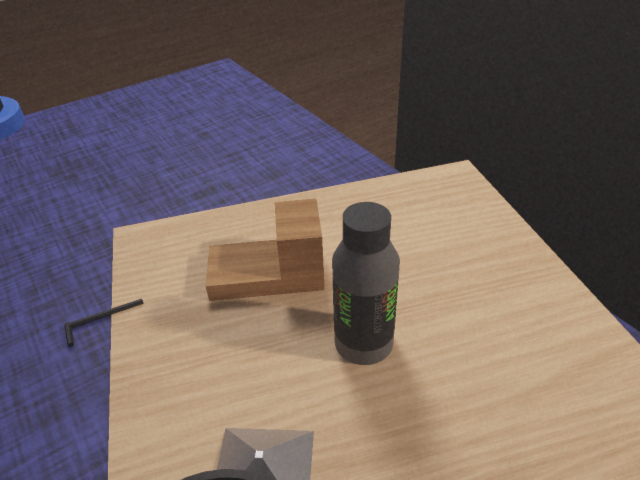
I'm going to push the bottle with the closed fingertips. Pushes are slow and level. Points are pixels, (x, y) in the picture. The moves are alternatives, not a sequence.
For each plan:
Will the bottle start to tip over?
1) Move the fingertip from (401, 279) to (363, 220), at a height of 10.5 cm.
Yes.
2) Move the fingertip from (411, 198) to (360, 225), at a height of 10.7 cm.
Yes.
